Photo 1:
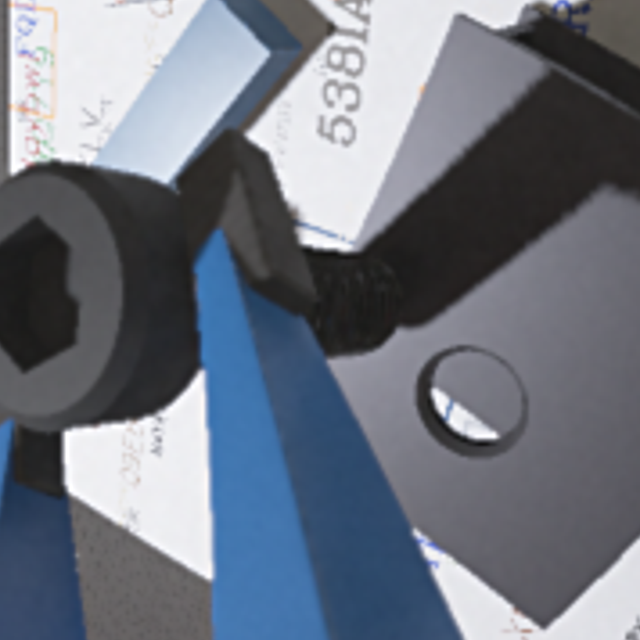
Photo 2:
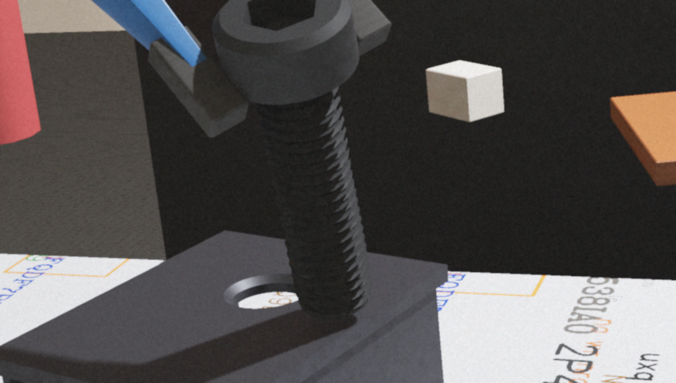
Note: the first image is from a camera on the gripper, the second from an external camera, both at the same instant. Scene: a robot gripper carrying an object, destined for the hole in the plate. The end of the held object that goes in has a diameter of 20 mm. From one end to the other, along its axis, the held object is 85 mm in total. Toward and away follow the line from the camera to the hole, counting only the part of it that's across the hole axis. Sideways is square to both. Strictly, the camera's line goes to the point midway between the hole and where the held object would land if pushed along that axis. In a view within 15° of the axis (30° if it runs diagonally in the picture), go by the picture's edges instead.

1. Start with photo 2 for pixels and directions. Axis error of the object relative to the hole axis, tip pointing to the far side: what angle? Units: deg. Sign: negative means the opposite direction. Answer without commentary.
20

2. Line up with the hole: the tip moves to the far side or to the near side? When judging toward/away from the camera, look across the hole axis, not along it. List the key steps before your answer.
Photo 2: tip at [335, 294], hole at [267, 290]
Photo 1: tip at [358, 304], hole at [470, 403]
Let g be the gap along the axis, d the offset away from photo 2's camera, and s the offset to the right in photo 2
s ≈ 17.6 mm
In photo 2 it looks -3.2 mm out along the axis: 0.93 g + 0.37 d - 0.01 s = -3.2
In photo 1 it looks -28.8 mm across the axis (right is positive): 0.67 d - 0.74 s = -28.8
Solving: g = 6.1 mm, d = -23.5 mm
=> far side

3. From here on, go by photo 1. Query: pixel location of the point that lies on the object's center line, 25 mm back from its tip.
[296, 302]

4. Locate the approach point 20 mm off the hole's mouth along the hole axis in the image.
[432, 452]

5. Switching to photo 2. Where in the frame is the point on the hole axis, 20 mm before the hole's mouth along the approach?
[259, 221]

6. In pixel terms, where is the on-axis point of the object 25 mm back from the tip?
[320, 219]

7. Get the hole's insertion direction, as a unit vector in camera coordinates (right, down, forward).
[0.10, 0.95, 0.30]

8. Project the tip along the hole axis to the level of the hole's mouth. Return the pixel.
[337, 316]

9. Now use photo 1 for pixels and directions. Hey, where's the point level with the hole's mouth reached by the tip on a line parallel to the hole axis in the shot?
[371, 294]
